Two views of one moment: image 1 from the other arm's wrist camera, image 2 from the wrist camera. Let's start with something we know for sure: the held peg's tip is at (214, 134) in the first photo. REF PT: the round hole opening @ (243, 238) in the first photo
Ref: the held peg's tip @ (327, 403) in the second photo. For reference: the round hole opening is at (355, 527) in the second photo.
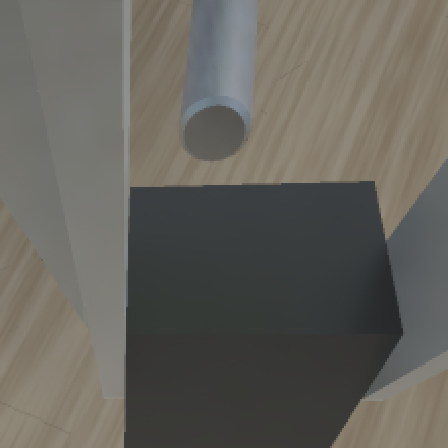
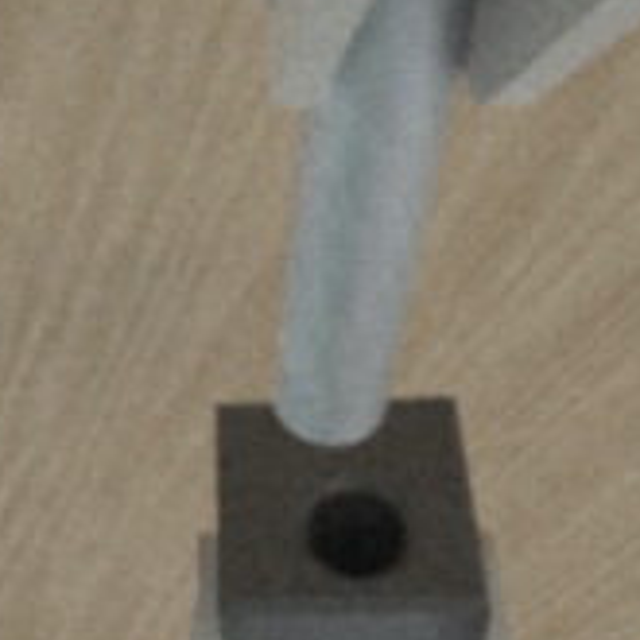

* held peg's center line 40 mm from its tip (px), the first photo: (224, 5)
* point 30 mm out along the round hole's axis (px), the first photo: (235, 118)
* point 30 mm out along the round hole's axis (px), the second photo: (360, 401)
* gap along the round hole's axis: 27.8 mm
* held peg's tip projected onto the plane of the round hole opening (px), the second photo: (327, 519)
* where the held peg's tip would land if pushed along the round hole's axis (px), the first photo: (220, 245)
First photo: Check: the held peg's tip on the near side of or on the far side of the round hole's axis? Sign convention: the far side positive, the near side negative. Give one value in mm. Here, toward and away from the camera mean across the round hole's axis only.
+0.6
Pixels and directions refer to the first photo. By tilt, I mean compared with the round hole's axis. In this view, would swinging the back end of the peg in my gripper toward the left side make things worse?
No
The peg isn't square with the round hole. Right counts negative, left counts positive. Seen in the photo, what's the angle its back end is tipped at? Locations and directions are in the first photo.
-5°
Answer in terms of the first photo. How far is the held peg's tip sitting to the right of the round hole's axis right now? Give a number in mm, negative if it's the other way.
-3.9
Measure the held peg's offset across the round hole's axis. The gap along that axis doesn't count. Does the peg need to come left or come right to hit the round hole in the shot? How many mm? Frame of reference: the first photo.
Right, 3.9 mm
